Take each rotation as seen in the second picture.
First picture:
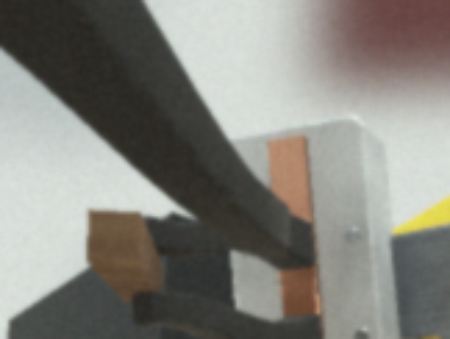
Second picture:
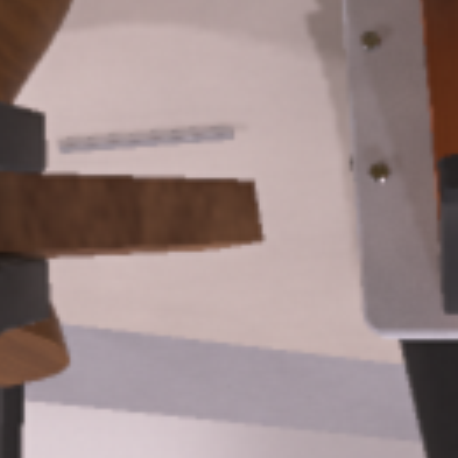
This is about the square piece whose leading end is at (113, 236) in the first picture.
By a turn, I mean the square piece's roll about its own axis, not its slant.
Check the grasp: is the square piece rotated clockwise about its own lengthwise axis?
no
